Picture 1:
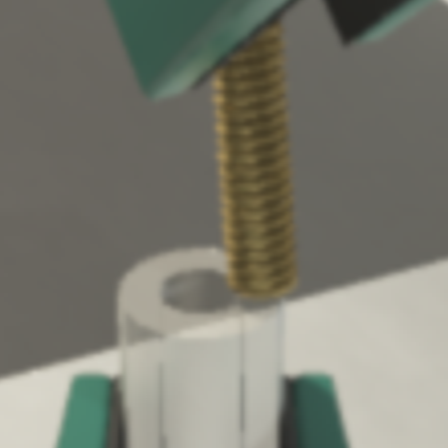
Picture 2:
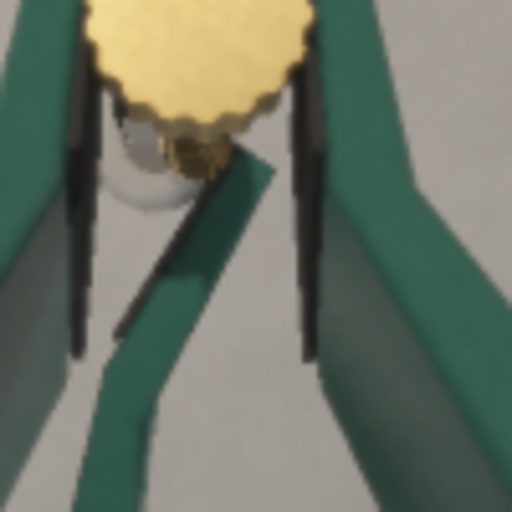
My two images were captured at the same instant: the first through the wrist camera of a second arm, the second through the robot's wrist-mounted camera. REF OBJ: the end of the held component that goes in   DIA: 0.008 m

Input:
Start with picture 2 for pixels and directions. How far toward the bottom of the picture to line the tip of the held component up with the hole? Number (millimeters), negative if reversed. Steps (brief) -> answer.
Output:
Leading end at (196, 144), hole at (153, 101)
Gap along the axis ≈ 1.6 mm
Pushed straight in, it lands at (196, 146)
Its miss has a component of 44.2 px toward the bottom of the picture
Scale that way ≈ 9.49 px/mm
Offset = 44.2 / 9.49 = 4.7 mm
=> -4.7
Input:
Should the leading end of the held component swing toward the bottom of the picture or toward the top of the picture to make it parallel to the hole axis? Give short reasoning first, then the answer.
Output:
Leading end at (196, 144)
50 mm back along its center line: (198, 23)
If it were straight, that would be at (201, 84)
The difference has a component of 61.6 px toward the top of the picture
At about 12.18 px/mm, that's 61.6 / 12.18 = 5.1 mm
Its tail end leans asin(5.1 / 50) = 6° that way, so its leading end points toward the bottom of the picture
=> up
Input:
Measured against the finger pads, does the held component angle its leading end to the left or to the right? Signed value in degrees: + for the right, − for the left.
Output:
0
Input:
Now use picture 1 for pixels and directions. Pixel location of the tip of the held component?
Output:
(262, 283)
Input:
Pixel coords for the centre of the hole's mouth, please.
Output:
(201, 291)
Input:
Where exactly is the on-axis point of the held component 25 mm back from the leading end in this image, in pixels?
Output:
(249, 67)
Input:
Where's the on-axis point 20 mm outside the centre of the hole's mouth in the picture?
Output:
(200, 127)
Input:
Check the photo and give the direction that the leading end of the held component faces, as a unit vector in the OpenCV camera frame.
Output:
[0.07, 0.96, 0.25]
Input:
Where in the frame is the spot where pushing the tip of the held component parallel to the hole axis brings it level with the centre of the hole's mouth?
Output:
(262, 295)
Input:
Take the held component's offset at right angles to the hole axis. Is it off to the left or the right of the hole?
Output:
right
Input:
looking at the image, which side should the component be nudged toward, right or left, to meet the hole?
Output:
left
